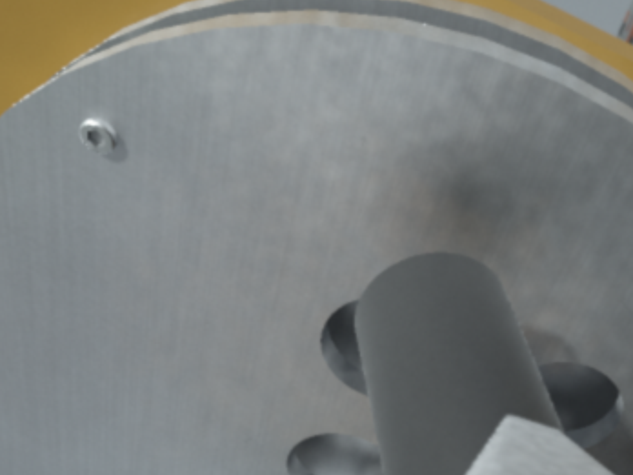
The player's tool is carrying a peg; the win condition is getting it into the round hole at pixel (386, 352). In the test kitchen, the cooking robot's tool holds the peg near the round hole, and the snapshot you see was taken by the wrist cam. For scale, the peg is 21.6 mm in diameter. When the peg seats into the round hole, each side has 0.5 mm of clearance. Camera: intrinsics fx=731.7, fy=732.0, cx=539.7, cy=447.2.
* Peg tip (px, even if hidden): (430, 309)
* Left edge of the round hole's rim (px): (320, 336)
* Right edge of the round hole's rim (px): (450, 367)
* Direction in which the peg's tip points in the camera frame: [-0.28, -0.74, 0.61]
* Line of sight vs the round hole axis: 39°
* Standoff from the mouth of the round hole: 14.5 mm
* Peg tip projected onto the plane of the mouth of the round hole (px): (440, 255)
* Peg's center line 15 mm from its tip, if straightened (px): (418, 377)

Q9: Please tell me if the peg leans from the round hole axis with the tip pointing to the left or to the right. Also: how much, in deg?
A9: 17° left

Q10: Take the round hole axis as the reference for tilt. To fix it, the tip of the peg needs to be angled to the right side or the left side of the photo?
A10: It needs to be angled to the right side.

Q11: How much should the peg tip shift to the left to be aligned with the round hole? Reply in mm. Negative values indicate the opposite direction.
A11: +5.2

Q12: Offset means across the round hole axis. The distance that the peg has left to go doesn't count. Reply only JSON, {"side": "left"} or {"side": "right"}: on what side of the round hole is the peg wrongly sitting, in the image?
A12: {"side": "right"}

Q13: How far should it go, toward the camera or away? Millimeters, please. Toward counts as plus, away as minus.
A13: -21.2 mm

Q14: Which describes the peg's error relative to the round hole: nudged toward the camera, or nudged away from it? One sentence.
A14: It's nudged toward the camera.
